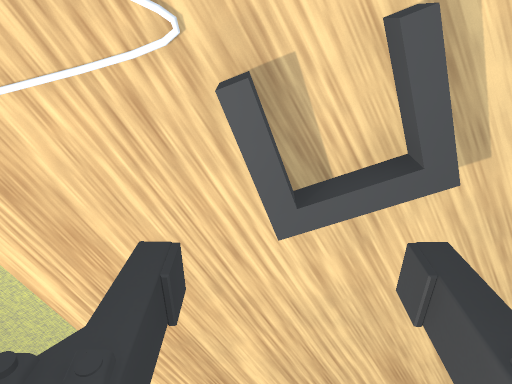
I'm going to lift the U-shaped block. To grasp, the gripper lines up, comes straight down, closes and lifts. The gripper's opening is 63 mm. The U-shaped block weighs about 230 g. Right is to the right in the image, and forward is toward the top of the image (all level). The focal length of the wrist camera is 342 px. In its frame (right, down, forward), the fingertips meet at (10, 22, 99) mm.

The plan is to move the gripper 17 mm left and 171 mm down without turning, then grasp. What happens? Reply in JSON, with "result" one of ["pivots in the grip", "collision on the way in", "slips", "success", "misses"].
{"result": "success"}
